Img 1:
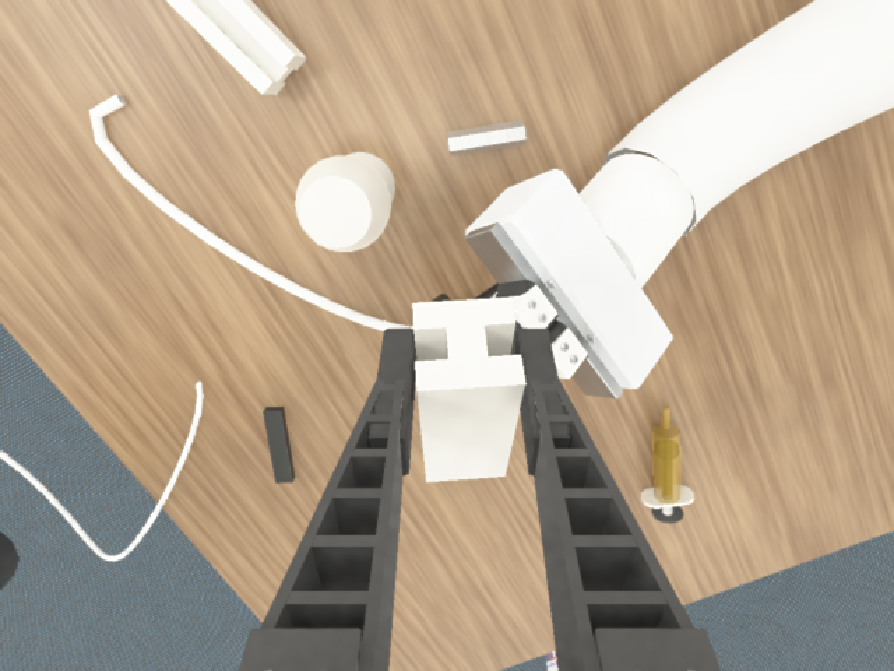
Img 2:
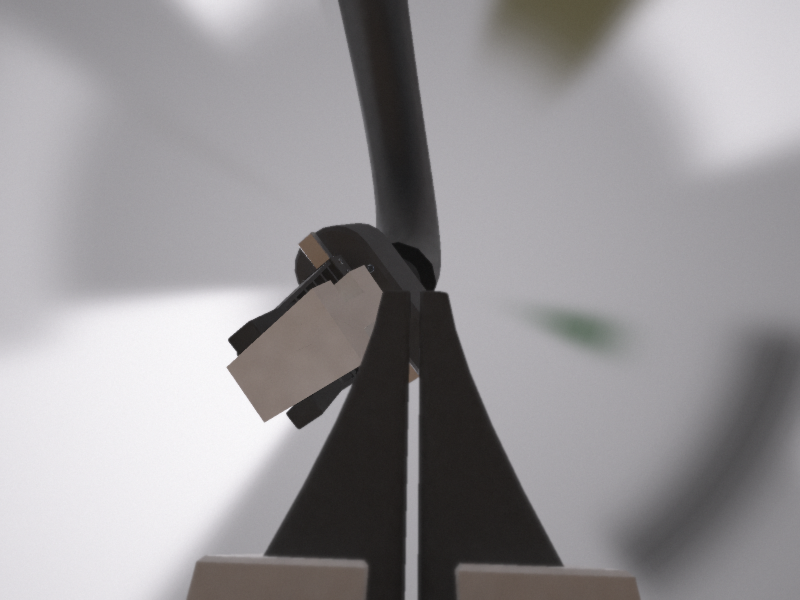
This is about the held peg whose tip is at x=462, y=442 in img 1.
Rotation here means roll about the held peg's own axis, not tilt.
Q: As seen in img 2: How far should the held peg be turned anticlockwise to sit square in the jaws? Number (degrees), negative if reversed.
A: +4

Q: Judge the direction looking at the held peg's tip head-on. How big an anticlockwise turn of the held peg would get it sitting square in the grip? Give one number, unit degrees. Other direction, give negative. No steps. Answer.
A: +4

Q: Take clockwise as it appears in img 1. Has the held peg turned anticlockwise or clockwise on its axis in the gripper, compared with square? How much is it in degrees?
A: anticlockwise, 4°
